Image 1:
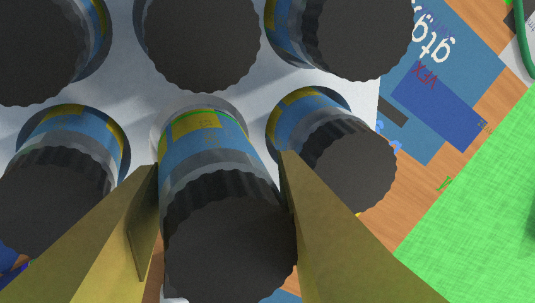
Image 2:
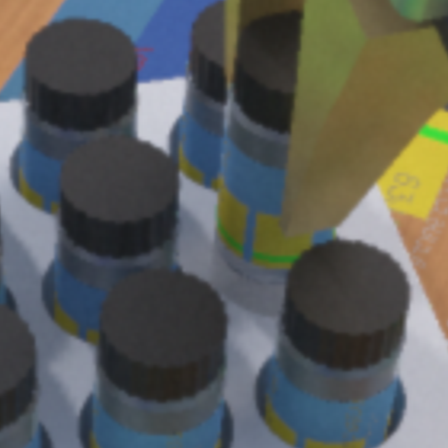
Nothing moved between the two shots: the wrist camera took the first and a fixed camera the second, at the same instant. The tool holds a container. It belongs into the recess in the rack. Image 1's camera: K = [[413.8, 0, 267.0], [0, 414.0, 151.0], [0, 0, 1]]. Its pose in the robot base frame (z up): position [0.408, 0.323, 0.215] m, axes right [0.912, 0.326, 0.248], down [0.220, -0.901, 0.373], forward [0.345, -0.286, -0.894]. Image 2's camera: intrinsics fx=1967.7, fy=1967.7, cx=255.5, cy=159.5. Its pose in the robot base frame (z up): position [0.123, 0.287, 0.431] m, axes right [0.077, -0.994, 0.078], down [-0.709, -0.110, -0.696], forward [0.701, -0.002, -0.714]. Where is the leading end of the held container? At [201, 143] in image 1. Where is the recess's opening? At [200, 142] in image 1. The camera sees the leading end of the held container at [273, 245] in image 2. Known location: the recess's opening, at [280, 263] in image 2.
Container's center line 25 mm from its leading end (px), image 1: [210, 175]
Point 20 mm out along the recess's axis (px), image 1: [207, 165]
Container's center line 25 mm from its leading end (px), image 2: [282, 171]
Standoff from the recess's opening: 7 mm
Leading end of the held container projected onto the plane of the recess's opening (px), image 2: [270, 265]
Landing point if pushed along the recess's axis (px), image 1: [199, 135]
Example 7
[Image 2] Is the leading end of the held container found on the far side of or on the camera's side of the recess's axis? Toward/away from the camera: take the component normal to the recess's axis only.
Camera's side
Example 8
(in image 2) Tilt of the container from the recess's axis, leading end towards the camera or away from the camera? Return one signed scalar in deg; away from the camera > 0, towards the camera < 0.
0
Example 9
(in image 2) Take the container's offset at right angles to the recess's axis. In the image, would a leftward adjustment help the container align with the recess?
No
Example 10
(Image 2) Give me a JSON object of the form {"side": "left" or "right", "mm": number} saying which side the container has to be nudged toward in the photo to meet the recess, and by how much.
{"side": "right", "mm": 2}
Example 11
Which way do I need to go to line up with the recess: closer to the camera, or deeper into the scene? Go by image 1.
Deeper into the scene.
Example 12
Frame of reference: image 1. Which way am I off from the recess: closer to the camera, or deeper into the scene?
Closer to the camera.
